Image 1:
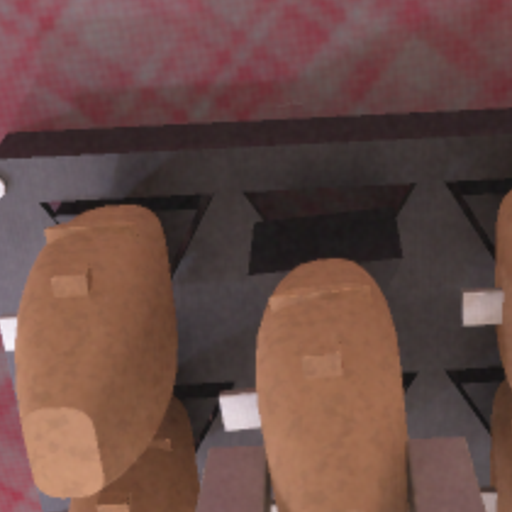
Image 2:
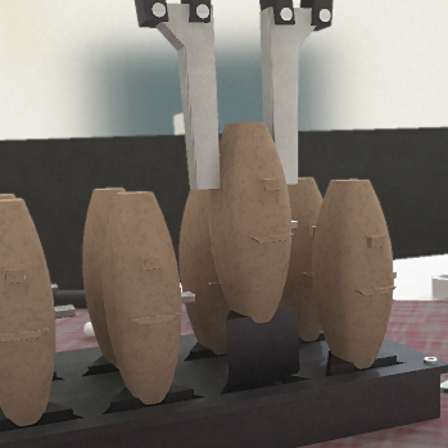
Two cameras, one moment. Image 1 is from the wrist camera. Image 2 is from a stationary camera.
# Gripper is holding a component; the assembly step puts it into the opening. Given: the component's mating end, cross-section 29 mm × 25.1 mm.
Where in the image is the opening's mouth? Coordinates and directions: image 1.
x=332, y=233
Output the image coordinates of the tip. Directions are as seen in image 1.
x=328, y=248
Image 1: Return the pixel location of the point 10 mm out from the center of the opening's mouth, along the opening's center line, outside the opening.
x=333, y=254
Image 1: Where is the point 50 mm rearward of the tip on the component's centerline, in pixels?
x=333, y=380
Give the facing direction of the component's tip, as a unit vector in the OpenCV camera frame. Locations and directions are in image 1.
[-0.05, -0.48, 0.88]
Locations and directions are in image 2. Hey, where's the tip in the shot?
x=255, y=374
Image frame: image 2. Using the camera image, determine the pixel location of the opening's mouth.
x=256, y=378
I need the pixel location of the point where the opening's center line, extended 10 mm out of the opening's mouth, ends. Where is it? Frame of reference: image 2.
x=255, y=352
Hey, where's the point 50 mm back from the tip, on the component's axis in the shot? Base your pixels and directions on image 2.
x=249, y=242
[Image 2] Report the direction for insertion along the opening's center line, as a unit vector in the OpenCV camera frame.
[0.04, 0.99, 0.15]
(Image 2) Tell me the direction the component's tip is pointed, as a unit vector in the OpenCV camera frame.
[0.04, 0.99, 0.15]
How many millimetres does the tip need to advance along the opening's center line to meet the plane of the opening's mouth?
1 mm
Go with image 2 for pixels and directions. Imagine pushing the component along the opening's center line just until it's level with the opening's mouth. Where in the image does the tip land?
x=255, y=376
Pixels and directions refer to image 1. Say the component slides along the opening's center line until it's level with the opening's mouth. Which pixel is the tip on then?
x=328, y=246
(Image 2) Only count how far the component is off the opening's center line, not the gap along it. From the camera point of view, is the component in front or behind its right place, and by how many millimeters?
Behind, 3 mm
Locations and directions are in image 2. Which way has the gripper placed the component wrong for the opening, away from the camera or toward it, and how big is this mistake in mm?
Away from the camera, 3 mm.
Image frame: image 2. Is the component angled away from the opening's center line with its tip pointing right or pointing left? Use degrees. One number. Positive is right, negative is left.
0
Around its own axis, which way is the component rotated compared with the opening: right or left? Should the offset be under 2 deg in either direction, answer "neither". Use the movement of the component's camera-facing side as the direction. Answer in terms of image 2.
right
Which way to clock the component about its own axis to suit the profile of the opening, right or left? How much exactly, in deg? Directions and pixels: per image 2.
left, 4 deg
